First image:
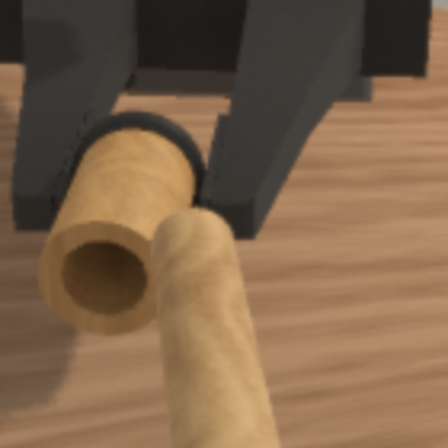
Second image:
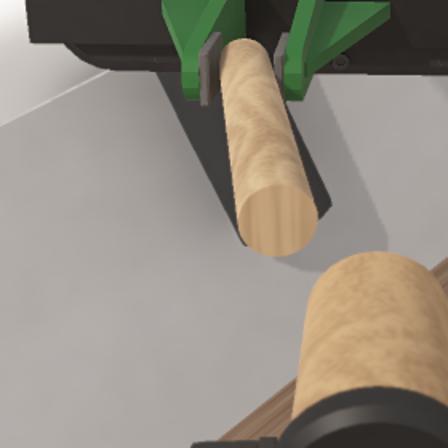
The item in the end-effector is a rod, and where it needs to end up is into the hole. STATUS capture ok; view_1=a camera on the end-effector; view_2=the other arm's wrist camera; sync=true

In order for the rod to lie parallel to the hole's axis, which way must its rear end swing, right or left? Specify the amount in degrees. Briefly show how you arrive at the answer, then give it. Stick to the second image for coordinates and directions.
Tip at (278, 221)
50 mm back along its center line: (253, 105)
If it were straight, that would be at (304, 107)
The difference has a component of 50.8 px left
At about 5.35 px/mm, that's 50.8 / 5.35 = 9.5 mm
Its rear end leans asin(9.5 / 50) = 11° that way, so its tip points right
Answer: 11° right
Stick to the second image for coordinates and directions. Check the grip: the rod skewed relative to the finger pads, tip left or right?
right
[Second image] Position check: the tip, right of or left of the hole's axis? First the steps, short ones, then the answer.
Tip at (278, 221), hole at (377, 314)
Gap along the axis ≈ 7.4 mm
Pushed straight in, it lands at (272, 245)
Its miss has a component of 111.5 px left
Scale that way ≈ 7.58 px/mm
Offset = 111.5 / 7.58 = 14.7 mm
Answer: left
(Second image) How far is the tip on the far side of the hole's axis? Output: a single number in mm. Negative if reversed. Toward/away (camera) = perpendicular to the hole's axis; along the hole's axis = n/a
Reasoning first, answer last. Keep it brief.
The second image: tip at (278, 221), hole at (377, 314)
The first image: tip at (192, 245), hole at (103, 279)
Let g be the gap along the axis, d the offset away from the second image's camera, and s the offset to the right in the second image
s ≈ -14.7 mm
In the second image it looks 12.8 mm out along the axis: 0.51 g - 0.85 d - 0.1 s = 12.8
In the first image it looks -7.9 mm out along the axis: 0.55 g + 0.76 d + 0.35 s = -7.9
Solving: g = 7.3 mm, d = -8.9 mm
Answer: -8.9
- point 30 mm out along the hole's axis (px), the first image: (61, 409)
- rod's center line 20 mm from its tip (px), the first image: (205, 326)
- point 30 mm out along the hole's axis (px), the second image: (377, 219)
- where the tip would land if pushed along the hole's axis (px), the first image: (197, 218)
